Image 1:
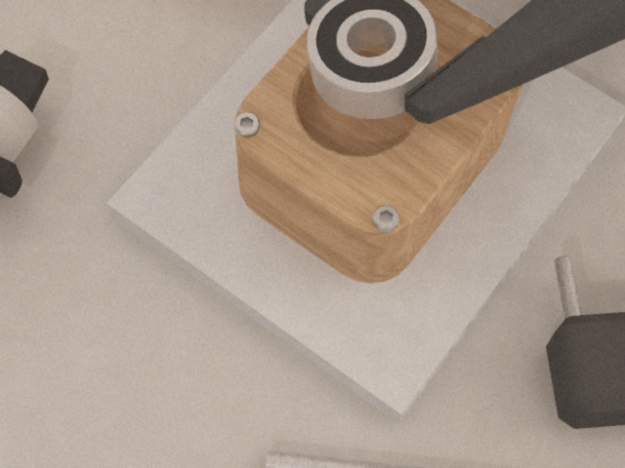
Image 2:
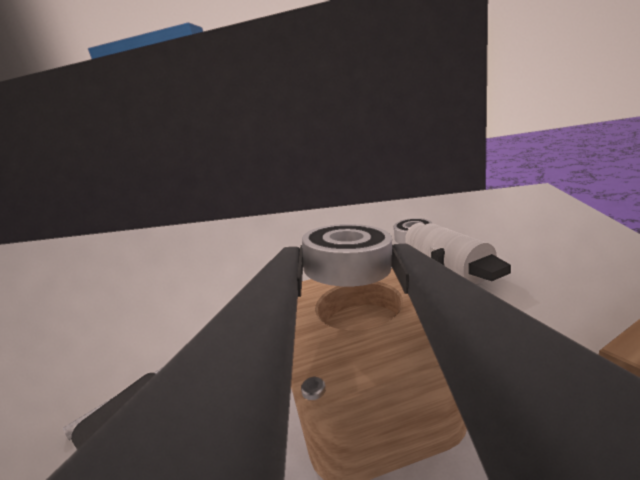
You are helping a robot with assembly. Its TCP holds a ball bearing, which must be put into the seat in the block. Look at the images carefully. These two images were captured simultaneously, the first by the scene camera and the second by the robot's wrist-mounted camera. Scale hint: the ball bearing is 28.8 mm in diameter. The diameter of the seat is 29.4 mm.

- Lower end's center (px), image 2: (346, 267)
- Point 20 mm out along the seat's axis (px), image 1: (362, 54)
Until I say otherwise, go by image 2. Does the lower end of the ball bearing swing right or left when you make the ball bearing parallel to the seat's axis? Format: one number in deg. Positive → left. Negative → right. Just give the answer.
-7.6
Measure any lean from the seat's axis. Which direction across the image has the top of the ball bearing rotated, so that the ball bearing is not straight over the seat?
Right
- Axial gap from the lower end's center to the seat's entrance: 15.6 mm
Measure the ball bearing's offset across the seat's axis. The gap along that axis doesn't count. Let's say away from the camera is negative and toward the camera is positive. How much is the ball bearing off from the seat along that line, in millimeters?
+2.2 mm
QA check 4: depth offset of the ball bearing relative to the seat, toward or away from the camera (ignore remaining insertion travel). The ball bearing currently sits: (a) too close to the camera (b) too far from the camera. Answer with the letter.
a
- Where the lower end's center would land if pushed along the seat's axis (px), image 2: (353, 307)
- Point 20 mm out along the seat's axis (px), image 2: (350, 251)
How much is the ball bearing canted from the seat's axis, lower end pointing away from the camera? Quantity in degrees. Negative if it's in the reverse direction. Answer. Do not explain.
-3.5
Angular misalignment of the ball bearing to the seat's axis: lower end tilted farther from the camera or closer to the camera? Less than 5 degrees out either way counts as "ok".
ok
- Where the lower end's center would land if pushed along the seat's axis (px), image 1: (369, 100)
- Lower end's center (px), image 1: (374, 65)
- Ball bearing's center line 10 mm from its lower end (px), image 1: (371, 39)
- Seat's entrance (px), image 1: (357, 100)
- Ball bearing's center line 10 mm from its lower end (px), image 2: (346, 238)
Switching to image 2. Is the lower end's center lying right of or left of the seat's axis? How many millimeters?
Left, 2.0 mm
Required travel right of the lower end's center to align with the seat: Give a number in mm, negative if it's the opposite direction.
2.0
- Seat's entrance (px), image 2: (358, 302)
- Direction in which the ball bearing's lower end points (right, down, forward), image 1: [0.11, 0.47, 0.88]
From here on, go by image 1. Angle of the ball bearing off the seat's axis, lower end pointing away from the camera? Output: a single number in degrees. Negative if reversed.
-2.8
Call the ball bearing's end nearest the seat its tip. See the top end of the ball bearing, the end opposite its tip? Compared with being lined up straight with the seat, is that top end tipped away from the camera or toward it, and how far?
Away from the camera, 2.8 degrees.
